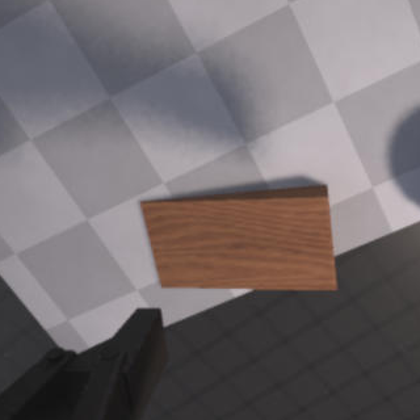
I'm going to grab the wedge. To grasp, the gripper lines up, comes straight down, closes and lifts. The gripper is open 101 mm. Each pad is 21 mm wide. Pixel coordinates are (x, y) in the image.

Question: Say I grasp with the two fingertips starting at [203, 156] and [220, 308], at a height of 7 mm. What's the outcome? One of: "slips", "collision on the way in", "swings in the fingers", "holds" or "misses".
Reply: holds
